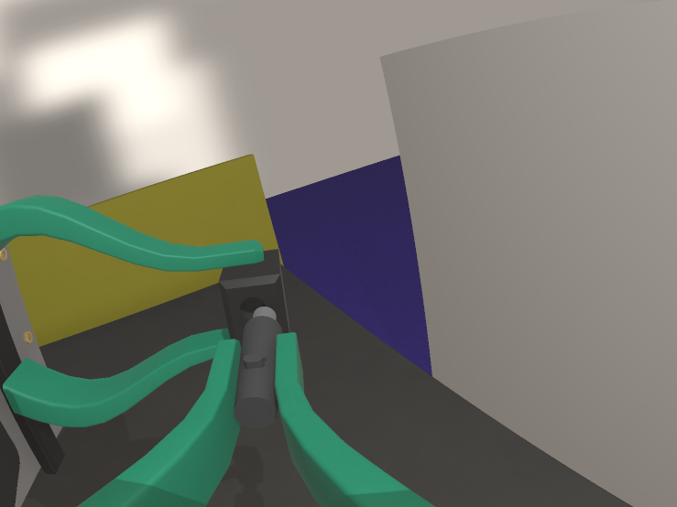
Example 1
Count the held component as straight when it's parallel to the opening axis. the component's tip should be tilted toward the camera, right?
no
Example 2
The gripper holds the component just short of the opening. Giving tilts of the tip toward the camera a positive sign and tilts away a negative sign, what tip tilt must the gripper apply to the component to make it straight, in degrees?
-3°
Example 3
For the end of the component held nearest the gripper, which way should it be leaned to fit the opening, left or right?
right
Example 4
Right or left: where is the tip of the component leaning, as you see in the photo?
right
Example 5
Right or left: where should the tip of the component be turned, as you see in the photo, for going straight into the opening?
left
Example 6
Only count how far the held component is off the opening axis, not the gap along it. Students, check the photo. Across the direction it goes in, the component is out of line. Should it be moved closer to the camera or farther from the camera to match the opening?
Closer
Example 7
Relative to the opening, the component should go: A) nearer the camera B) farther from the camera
A
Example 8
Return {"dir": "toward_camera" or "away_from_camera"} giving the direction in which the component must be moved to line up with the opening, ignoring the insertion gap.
{"dir": "toward_camera"}
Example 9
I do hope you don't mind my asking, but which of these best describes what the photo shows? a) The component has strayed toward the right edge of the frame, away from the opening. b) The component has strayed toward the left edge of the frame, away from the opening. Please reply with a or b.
a
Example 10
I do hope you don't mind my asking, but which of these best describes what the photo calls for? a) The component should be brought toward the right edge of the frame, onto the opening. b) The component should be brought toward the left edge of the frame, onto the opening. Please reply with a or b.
b
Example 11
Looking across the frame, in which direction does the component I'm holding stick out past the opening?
To the right.
